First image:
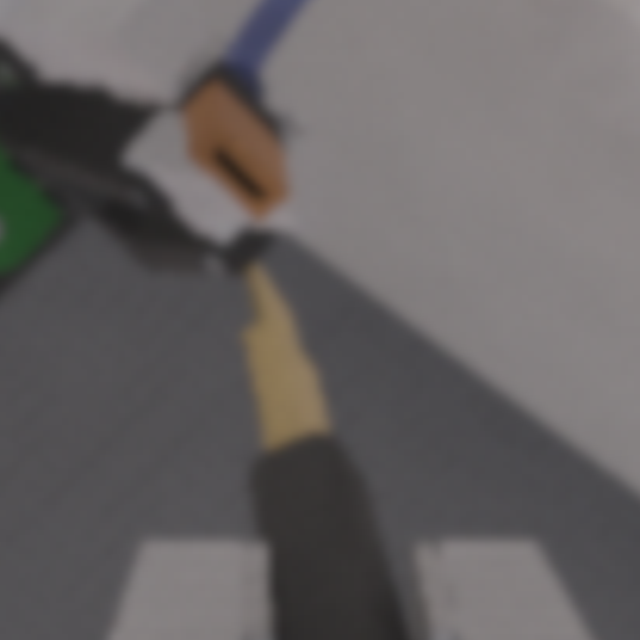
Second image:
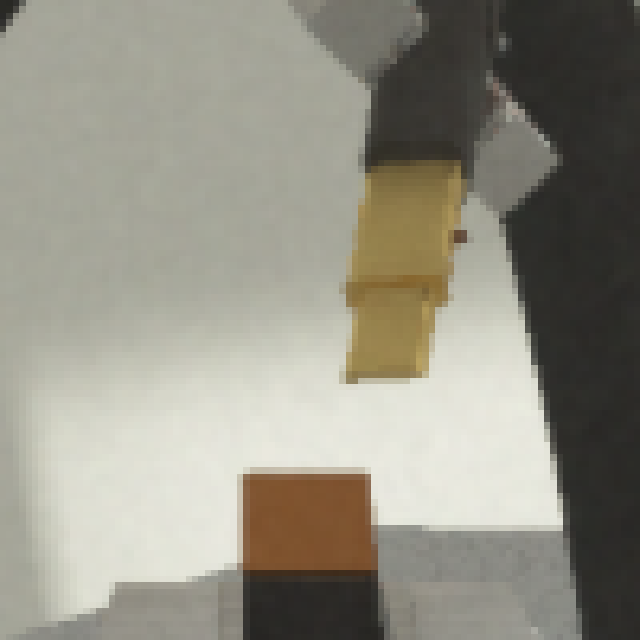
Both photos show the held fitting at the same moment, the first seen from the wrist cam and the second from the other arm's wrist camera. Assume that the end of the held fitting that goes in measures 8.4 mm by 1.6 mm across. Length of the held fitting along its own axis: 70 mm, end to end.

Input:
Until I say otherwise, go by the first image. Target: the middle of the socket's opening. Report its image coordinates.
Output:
[238, 175]
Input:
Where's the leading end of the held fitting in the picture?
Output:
[266, 290]
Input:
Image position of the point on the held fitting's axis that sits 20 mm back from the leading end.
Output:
[291, 407]
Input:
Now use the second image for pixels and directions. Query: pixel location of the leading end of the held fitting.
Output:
[382, 375]
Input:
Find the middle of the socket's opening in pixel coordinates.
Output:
[305, 488]
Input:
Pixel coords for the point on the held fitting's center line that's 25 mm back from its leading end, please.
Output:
[409, 212]
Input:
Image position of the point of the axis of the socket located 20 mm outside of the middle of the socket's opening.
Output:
[299, 350]
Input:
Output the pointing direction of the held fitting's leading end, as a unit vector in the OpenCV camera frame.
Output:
[-0.17, 0.75, -0.64]
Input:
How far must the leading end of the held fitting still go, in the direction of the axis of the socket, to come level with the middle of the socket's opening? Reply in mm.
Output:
11.9 mm
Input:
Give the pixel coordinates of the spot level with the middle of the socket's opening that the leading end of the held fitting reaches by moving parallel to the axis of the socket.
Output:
[390, 459]
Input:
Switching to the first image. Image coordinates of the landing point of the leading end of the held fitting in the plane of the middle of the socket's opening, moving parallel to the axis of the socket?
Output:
[260, 242]
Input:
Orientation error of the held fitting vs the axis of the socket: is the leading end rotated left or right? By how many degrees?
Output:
4° left
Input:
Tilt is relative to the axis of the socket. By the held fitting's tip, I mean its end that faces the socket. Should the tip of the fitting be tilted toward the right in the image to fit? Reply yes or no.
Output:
yes
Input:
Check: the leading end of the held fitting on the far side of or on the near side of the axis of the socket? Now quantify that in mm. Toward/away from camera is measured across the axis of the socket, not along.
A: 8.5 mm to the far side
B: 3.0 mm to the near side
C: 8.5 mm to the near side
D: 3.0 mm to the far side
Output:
A
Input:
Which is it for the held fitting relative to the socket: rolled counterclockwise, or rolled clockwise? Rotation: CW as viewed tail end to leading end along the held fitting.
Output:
clockwise
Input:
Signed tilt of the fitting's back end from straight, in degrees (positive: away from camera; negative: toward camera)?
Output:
+9°
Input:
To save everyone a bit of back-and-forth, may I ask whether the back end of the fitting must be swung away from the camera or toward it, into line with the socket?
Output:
Toward
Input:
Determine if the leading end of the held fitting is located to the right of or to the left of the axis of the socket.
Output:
right
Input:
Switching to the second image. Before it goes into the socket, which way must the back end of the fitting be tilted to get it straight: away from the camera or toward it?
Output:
The back end must be tilted 2° away from the camera.
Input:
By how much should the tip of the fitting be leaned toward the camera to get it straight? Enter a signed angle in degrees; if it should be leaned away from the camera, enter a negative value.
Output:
2°
